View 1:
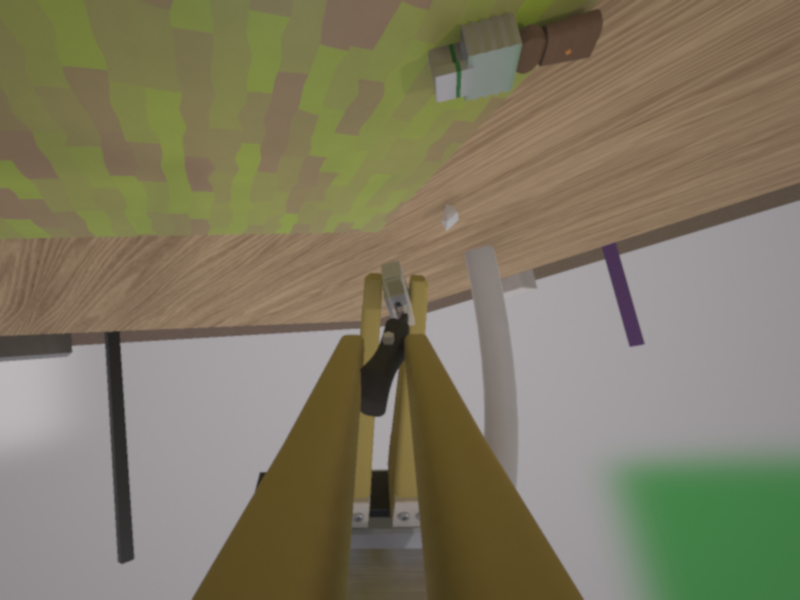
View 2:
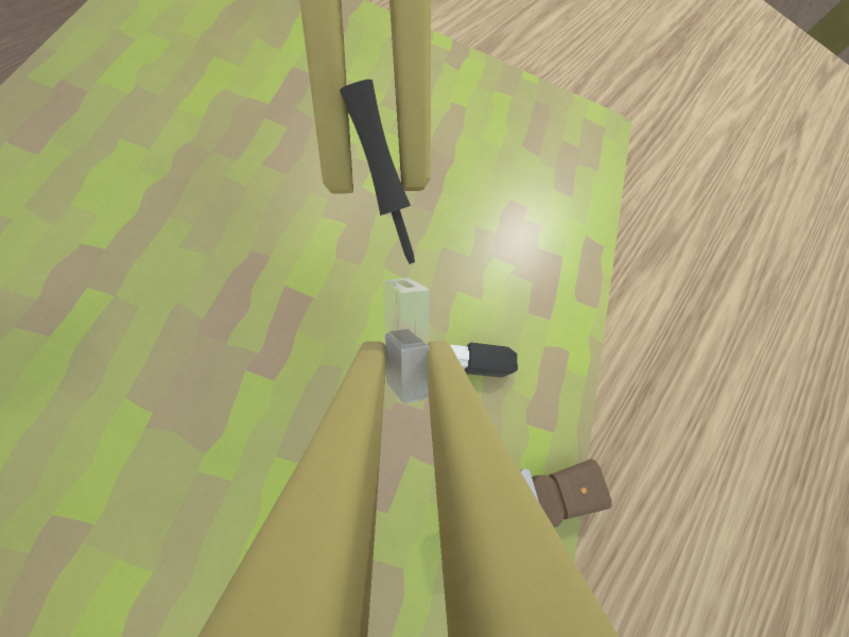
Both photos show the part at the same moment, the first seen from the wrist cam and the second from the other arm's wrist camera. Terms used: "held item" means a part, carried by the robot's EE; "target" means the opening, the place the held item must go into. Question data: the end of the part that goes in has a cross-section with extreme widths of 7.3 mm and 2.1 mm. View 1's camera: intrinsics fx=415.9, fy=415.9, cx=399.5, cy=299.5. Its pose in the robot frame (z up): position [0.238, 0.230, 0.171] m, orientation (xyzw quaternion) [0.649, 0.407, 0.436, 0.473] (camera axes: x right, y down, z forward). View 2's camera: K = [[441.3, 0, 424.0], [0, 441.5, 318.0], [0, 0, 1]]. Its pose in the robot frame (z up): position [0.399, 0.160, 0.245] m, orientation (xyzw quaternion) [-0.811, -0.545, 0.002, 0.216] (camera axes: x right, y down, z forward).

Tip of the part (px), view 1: [405, 320]
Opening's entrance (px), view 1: [399, 312]
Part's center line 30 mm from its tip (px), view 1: [380, 374]
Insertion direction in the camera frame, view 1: [-0.07, -0.46, 0.88]
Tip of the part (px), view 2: [411, 262]
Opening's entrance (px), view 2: [405, 283]
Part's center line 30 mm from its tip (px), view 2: [369, 129]
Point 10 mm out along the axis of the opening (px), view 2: [404, 241]
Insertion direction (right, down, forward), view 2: [0.00, 0.95, 0.31]
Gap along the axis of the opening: 5.2 mm
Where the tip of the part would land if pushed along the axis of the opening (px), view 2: [411, 283]
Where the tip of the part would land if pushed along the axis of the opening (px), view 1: [404, 312]
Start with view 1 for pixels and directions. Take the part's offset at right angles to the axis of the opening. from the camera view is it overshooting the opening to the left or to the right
to the right
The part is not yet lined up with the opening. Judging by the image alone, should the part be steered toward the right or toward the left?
Toward the left
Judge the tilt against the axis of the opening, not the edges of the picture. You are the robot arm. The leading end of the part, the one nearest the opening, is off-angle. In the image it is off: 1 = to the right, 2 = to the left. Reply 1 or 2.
1
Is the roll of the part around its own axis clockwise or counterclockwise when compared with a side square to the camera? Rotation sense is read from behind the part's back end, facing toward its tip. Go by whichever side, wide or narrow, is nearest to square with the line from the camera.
Counterclockwise
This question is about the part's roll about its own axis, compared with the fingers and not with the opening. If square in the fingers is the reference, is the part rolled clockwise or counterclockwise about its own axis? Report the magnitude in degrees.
Clockwise, 1°
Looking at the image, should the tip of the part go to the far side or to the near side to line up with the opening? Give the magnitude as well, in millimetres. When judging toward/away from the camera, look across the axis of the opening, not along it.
Near side, 0.4 mm
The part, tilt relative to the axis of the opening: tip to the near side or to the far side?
Far side
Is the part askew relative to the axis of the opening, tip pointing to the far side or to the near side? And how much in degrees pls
Far side, 6°
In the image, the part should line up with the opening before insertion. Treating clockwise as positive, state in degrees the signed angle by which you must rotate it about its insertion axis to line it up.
-17°
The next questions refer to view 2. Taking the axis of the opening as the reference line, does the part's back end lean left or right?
Left
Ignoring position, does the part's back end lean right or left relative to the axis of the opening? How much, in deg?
Left, 17°
